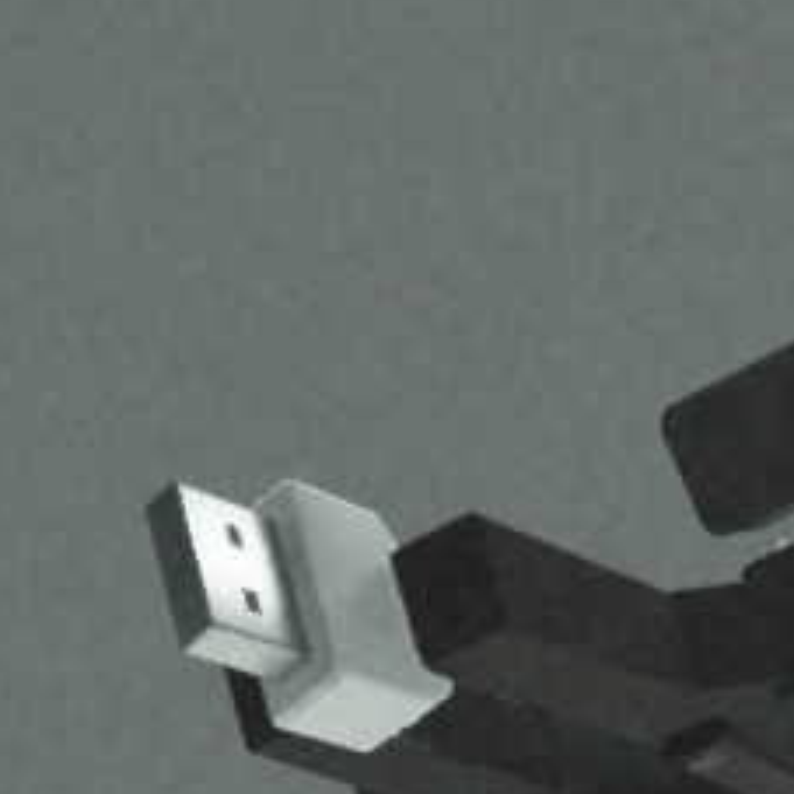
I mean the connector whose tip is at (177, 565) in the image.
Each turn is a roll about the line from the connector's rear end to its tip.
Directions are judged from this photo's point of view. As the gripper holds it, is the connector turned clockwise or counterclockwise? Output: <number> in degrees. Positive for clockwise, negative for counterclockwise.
-5
